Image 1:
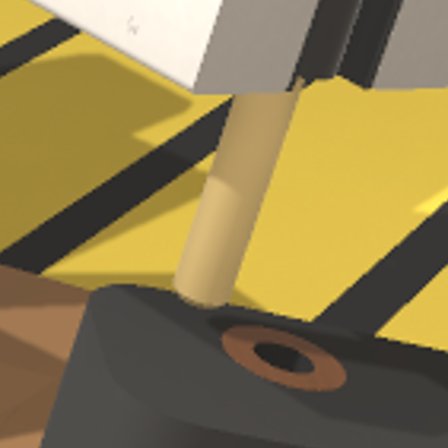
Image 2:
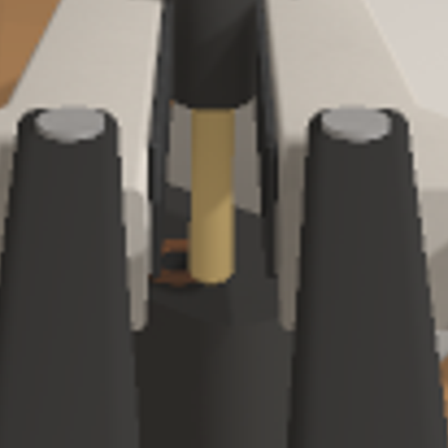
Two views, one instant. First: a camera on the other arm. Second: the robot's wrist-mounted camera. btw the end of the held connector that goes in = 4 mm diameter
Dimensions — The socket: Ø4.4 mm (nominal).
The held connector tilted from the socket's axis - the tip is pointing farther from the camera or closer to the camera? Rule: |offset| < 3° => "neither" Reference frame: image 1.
neither
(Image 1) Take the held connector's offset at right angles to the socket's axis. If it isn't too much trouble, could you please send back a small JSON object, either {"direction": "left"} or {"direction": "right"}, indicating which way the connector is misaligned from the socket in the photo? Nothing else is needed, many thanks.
{"direction": "left"}
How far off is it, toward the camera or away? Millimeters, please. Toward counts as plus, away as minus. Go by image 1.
-1 mm
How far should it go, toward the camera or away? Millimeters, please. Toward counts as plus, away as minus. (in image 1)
+1 mm
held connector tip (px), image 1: (198, 299)
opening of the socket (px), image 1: (283, 358)
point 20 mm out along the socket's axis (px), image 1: (381, 89)
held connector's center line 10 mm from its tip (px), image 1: (243, 166)
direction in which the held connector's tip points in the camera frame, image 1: [-0.30, 0.90, 0.30]
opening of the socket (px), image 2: (179, 261)
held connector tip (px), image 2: (211, 276)
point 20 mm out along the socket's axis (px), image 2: (178, 66)
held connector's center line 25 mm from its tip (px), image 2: (213, 21)
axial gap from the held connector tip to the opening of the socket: 2 mm
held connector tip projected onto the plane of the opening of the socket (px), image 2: (211, 293)
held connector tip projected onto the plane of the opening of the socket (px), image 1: (190, 320)
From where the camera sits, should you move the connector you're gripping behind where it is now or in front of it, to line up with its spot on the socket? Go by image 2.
Behind
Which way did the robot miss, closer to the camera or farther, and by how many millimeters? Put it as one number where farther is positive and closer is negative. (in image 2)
-6 mm
